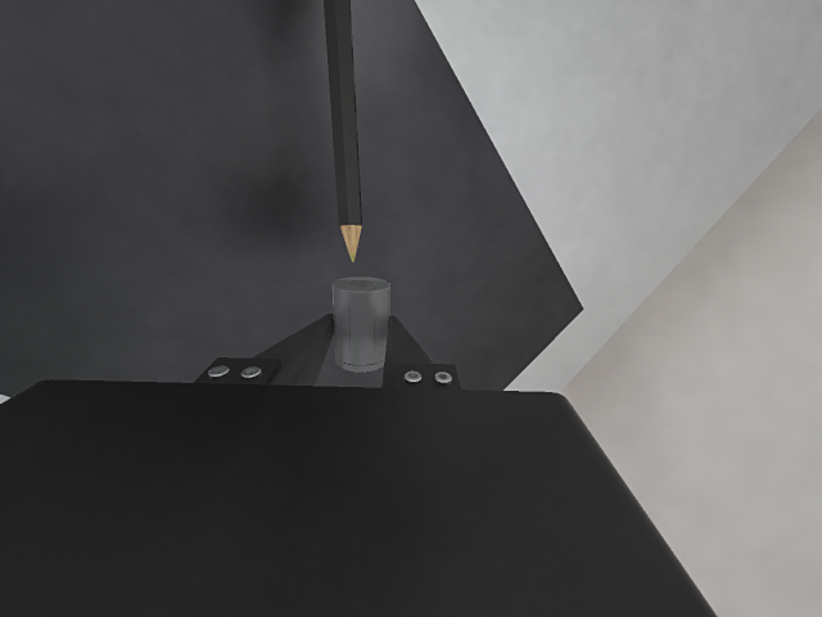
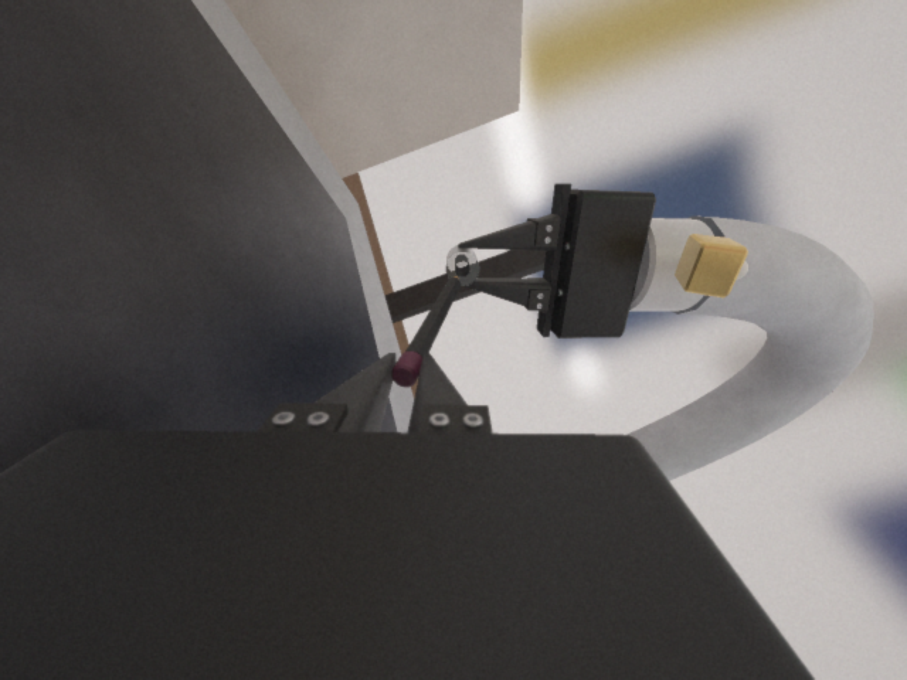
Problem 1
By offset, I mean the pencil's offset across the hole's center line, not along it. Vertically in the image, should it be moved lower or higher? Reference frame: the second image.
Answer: Higher
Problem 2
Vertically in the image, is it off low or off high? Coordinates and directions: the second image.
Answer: Low
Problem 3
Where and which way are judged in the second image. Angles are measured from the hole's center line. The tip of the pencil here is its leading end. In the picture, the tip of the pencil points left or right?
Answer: right
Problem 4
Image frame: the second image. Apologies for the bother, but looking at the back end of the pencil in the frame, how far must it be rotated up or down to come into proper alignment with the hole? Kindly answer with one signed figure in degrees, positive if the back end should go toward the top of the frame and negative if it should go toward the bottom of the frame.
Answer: +4°
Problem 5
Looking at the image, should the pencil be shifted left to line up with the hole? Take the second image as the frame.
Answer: No
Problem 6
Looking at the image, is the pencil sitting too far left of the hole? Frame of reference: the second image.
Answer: Yes
